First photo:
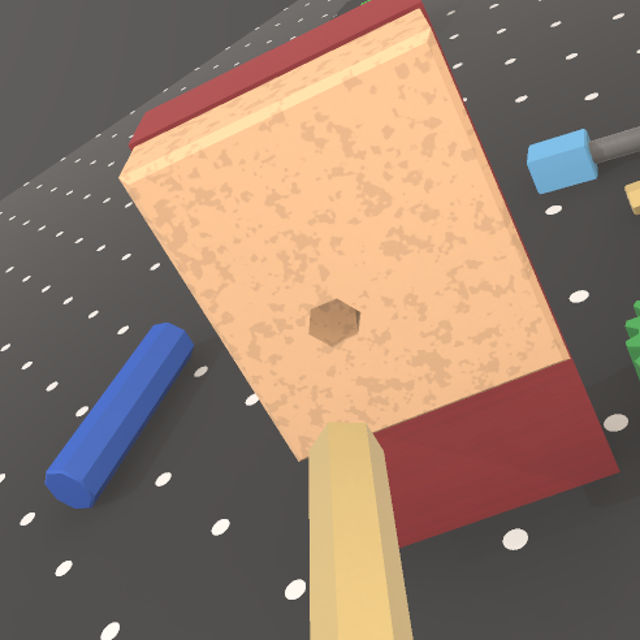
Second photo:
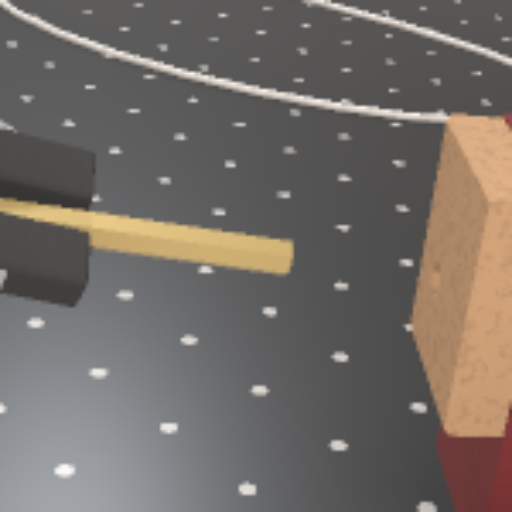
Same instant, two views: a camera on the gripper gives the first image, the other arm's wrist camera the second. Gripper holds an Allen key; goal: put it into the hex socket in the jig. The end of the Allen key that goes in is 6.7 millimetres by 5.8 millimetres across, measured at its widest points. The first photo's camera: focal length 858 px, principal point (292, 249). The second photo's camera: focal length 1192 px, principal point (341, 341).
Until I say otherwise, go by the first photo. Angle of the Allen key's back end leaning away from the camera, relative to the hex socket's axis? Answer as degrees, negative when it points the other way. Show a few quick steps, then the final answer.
If it were straight, the Allen key would be seen about 40° from end-on
It's seen about 32° from end-on
Its back end leans 40 - 32 = 8° towards the camera, so its tip points away from the camera
Final answer: -8

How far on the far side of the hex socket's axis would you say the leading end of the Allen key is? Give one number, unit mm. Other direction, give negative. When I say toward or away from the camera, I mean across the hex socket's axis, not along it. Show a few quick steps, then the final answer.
The first photo: tip at (346, 448), hex socket at (334, 323)
The second photo: tip at (289, 258), hex socket at (435, 280)
Let g be the gap along the axis, d the offset away from the first photo's camera, and s the offset to the right in the first photo
s ≈ 0.4 mm
In the first photo it looks 11.2 mm out along the axis: 0.53 g + 0.85 d = 11.2
In the second photo it looks 26.3 mm out along the axis: 0.97 g + 0.18 d - 0.15 s = 26.3
Solving: g = 28.0 mm, d = -4.3 mm
Final answer: -4.3

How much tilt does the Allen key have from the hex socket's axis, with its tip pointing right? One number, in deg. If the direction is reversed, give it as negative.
0

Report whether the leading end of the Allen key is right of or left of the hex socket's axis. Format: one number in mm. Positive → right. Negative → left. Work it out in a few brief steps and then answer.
Tip at (346, 448), hex socket at (334, 323)
Gap along the axis ≈ 27.9 mm
Pushed straight in, it lands at (336, 292)
Its miss has a component of 3.3 px right
Scale that way ≈ 8.38 px/mm
Offset = 3.3 / 8.38 = 0.4 mm
Final answer: +0.4

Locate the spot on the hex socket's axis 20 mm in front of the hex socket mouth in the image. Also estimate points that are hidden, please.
(340, 429)

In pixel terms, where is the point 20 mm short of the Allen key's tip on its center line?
(359, 611)

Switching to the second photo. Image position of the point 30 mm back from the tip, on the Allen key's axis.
(120, 234)

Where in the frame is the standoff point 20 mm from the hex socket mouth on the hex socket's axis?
(329, 274)

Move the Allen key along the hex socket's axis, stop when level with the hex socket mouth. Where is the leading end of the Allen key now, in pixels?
(441, 267)

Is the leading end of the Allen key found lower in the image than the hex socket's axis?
No
